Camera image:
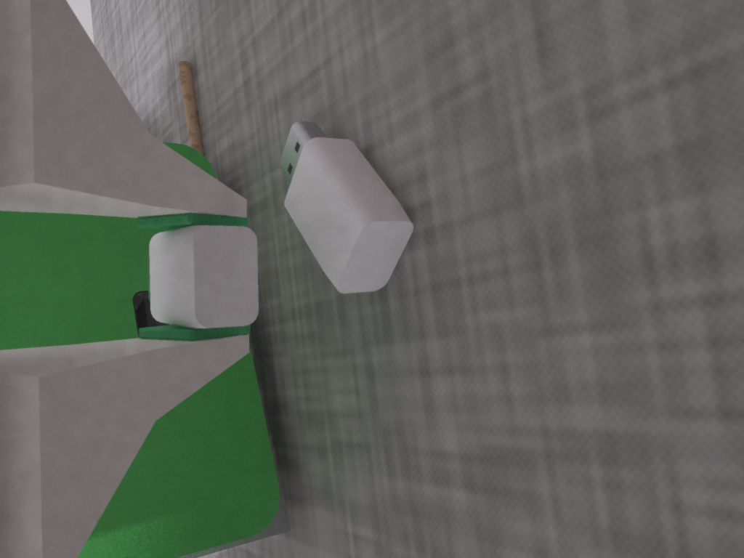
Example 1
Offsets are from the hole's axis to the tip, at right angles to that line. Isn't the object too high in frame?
Yes

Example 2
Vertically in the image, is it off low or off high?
High

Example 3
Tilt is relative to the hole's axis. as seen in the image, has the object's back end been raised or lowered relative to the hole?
it's been lowered.

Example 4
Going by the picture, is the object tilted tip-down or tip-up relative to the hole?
tip-up

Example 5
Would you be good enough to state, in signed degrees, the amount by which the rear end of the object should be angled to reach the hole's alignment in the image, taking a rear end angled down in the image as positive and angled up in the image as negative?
-21°

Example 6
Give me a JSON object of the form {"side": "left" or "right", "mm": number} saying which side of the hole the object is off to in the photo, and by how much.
{"side": "left", "mm": 2.6}

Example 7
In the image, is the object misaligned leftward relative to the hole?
Yes

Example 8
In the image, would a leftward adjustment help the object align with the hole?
No

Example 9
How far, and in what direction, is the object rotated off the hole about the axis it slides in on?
2 degrees clockwise

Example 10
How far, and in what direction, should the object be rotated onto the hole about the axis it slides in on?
2 degrees counterclockwise

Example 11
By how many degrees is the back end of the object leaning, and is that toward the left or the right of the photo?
5°, toward the right.

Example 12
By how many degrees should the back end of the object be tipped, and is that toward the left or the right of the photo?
5°, toward the left.
